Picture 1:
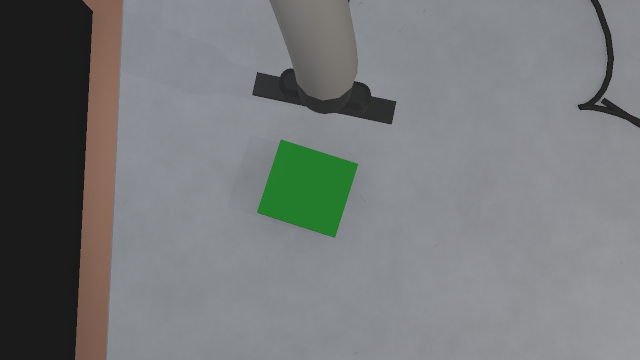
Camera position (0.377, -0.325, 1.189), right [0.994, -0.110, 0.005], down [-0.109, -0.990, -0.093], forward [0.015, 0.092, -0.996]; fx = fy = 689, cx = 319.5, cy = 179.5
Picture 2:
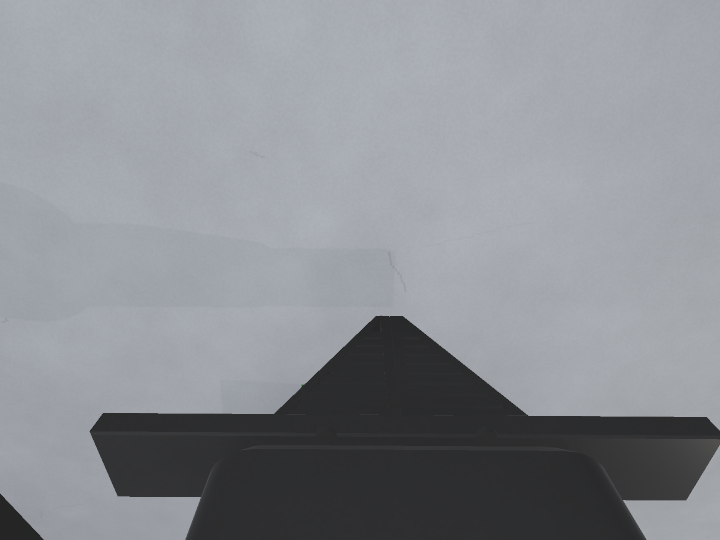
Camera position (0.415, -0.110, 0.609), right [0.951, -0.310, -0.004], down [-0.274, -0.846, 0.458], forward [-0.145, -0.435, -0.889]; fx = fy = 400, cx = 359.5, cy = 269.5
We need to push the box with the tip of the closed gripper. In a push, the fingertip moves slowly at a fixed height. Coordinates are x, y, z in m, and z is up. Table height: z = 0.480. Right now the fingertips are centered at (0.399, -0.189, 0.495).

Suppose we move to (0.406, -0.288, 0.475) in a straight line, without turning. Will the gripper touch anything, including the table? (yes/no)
yes
